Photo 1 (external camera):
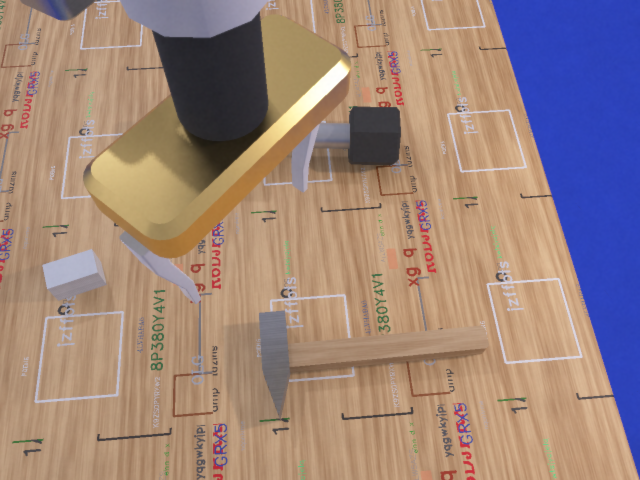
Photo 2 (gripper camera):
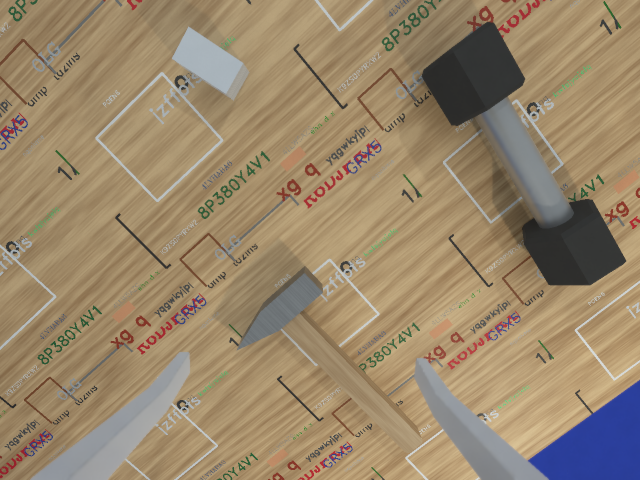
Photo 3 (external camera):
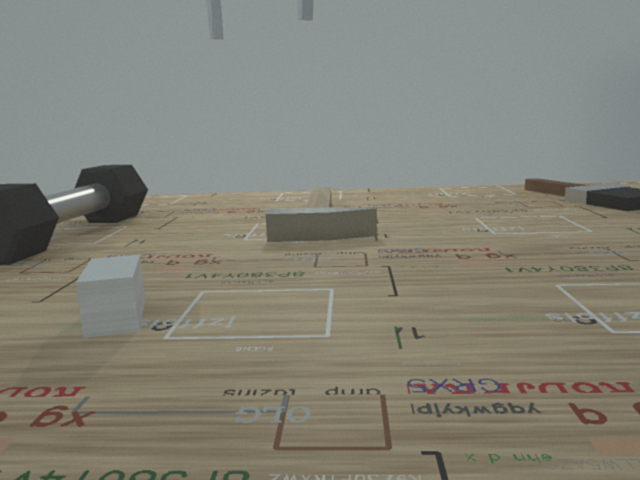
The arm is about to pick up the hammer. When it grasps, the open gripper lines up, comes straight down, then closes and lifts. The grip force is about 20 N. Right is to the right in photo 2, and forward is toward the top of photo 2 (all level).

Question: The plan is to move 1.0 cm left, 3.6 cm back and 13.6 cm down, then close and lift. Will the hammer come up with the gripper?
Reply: Yes
